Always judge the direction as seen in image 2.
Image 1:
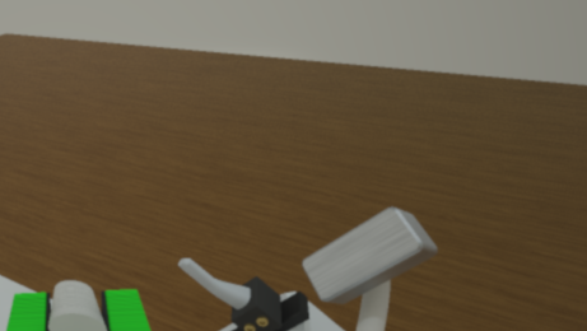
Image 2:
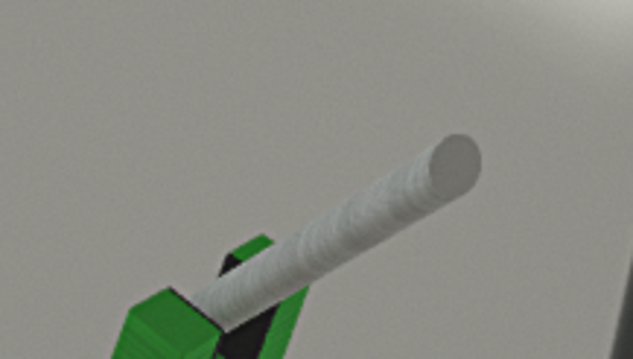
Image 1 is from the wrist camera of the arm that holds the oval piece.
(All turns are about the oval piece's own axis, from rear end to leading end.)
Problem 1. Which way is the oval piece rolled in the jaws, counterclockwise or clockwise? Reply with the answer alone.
counterclockwise
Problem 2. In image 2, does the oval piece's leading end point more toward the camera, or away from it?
toward
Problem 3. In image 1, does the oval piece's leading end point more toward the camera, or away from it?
away
